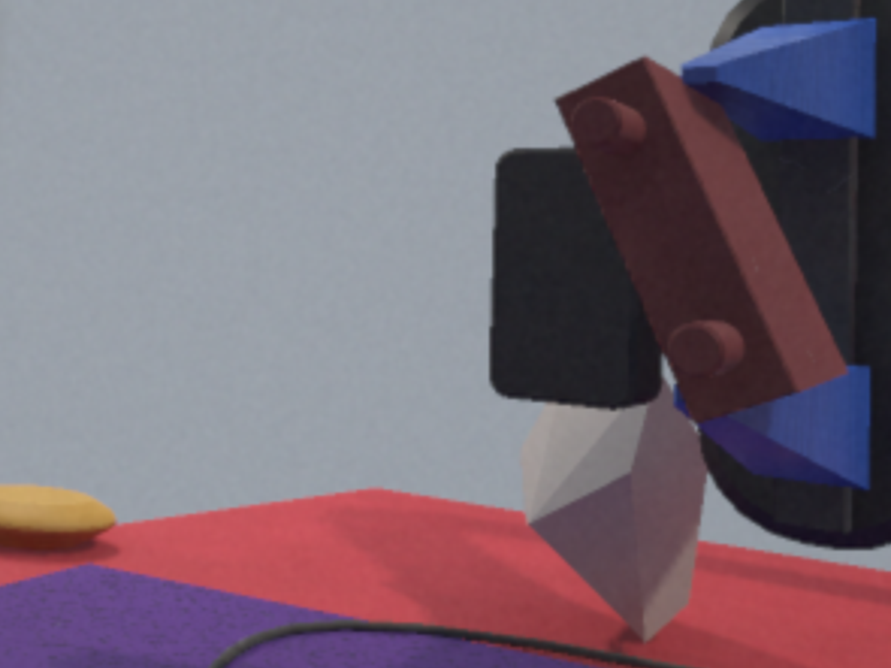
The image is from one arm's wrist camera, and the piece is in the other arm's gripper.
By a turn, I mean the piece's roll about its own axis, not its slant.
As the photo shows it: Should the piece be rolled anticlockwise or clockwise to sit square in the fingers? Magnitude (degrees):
Clockwise, 24 degrees

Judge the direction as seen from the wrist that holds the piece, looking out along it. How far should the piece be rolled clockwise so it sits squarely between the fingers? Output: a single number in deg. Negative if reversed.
-24

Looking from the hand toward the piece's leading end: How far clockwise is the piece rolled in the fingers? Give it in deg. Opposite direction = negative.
24
